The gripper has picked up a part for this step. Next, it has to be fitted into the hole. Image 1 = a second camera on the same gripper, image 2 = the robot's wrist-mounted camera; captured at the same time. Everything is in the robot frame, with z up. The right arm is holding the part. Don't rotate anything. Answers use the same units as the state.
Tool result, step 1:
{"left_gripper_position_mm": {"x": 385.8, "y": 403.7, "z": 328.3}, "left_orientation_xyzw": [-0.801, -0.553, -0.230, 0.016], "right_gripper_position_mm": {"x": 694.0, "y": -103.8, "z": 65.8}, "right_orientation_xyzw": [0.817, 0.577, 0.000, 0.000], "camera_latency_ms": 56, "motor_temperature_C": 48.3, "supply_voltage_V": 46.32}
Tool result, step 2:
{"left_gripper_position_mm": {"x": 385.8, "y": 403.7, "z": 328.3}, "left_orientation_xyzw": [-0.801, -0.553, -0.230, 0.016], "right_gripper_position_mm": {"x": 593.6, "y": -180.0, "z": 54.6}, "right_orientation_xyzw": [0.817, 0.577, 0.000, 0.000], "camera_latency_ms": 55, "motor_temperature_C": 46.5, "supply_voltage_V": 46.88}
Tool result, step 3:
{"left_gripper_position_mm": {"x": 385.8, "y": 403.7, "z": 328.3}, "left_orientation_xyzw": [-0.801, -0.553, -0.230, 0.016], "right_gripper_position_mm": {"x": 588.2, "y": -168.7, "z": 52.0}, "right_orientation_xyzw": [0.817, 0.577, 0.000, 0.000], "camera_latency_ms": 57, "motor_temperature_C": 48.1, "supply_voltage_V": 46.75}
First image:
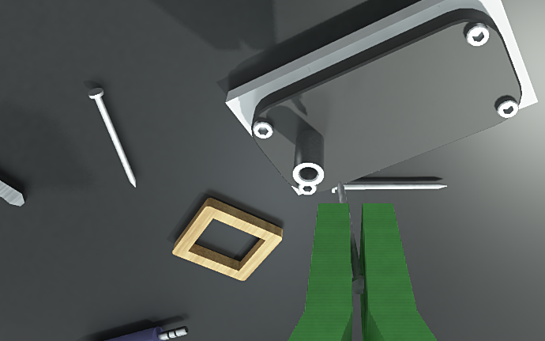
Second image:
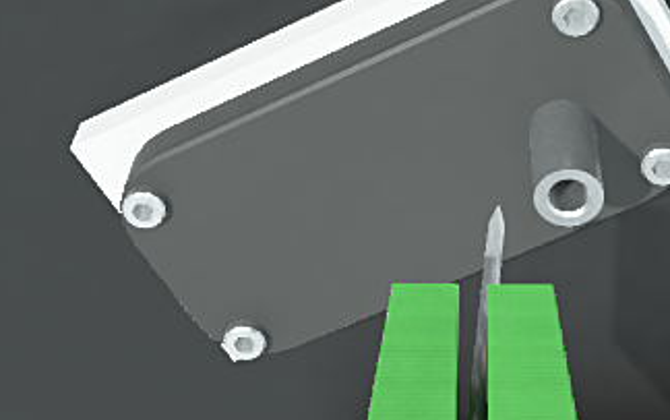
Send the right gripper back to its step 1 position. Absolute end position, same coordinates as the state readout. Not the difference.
{"x": 694.0, "y": -103.8, "z": 65.8}
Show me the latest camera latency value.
57 ms
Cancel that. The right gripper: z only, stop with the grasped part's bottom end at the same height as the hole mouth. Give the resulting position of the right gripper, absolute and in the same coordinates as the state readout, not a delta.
{"x": 588.2, "y": -168.7, "z": 49.8}
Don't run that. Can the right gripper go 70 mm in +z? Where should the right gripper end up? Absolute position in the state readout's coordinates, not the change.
{"x": 588.2, "y": -168.7, "z": 122.0}
